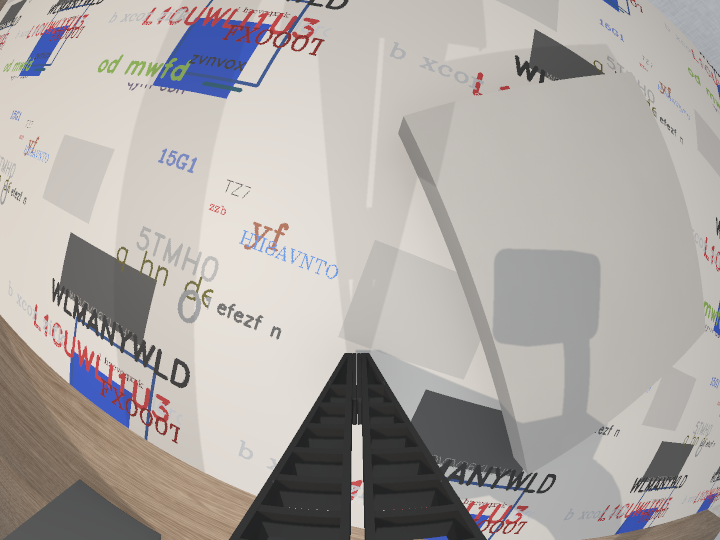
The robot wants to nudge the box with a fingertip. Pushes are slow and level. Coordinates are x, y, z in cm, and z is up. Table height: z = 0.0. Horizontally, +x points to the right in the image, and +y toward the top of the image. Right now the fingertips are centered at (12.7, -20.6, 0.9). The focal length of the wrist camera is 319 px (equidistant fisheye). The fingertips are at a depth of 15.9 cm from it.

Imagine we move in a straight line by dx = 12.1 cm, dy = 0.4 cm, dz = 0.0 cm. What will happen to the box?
It slides, and turns counterclockwise by about 15° (seen from above).
